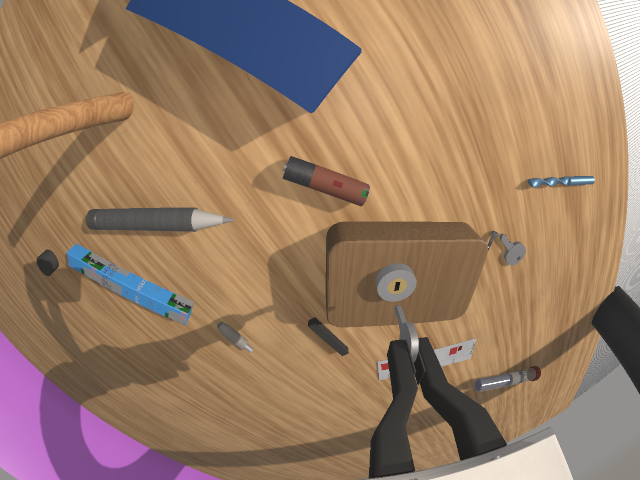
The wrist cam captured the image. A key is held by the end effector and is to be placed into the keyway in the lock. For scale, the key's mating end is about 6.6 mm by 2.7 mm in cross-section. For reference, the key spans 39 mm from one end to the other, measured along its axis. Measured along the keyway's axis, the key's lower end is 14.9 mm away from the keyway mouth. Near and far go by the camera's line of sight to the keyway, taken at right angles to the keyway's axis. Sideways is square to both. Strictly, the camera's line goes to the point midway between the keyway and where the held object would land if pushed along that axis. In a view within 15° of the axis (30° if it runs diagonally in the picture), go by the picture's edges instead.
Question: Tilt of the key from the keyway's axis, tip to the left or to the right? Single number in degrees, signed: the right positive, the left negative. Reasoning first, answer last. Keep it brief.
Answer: Tip at x=396, y=306
30 mm back along its center line: x=408, y=345
If it were straight, that would be at x=409, y=345
The difference has a component of 0.2 px to the left
At about 1.96 px/mm, that's 0.2 / 1.96 = 0.1 mm
Its rear end leans asin(0.1 / 30) = 0° that way
Answer: 0
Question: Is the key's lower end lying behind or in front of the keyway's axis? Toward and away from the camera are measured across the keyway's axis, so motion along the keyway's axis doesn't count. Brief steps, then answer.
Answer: Tip at x=396, y=306, keyway at x=397, y=286
Gap along the axis ≈ 14.9 mm
Pushed straight in, it lands at x=391, y=290
Its miss has a component of 2.0 px away from the viewer
Scale that way ≈ 1.17 px/mm
Offset = 2.0 / 1.17 = 1.7 mm
Answer: Behind
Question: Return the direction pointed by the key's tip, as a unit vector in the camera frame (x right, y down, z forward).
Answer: [0.00, -0.48, 0.88]
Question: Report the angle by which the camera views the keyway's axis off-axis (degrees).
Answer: 42°
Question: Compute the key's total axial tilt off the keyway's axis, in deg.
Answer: 1°
